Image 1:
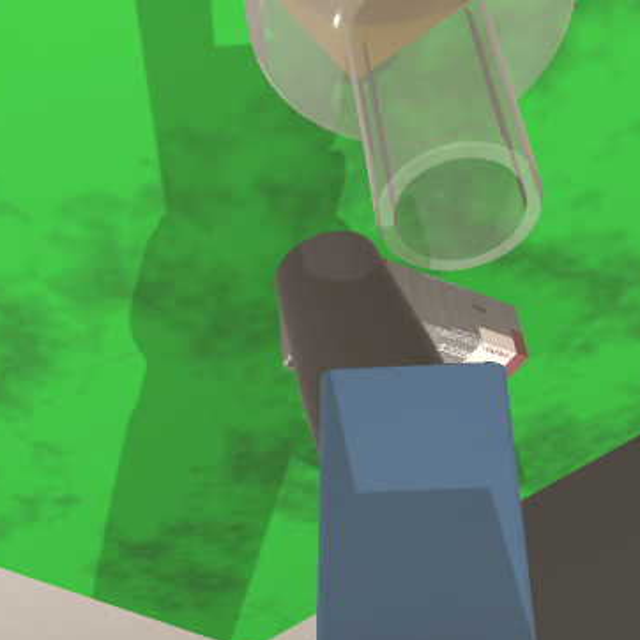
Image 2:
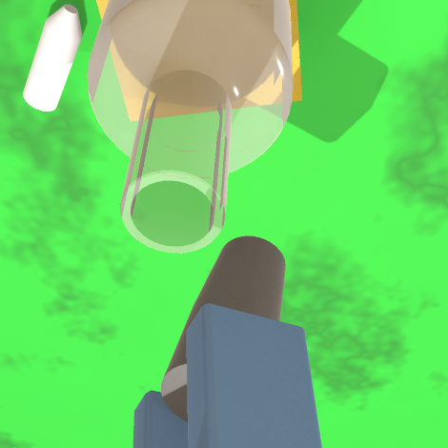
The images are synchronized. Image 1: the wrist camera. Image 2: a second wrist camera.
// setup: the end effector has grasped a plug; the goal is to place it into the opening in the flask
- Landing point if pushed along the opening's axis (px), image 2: (252, 240)

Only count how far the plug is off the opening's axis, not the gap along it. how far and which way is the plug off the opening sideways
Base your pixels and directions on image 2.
19.1 mm right

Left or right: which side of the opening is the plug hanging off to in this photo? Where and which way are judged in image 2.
right

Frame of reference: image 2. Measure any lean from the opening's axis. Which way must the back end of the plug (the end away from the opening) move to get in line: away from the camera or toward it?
Away from the camera

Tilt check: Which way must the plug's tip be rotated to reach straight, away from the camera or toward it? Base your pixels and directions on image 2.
The tip must be rotated 4° toward the camera.

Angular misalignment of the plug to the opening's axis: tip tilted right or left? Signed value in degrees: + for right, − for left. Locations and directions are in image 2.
10
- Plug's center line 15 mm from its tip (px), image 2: (239, 307)
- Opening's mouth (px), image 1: (460, 211)
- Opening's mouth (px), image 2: (172, 215)

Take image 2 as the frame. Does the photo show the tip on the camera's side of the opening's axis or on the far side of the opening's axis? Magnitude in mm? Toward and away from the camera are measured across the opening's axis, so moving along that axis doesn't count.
Far side, 5.6 mm

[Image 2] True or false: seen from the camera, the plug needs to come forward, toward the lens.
True
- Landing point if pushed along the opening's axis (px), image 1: (323, 234)
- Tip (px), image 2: (252, 263)
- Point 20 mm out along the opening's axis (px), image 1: (484, 313)
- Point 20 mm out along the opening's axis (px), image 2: (163, 277)
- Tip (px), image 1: (328, 273)
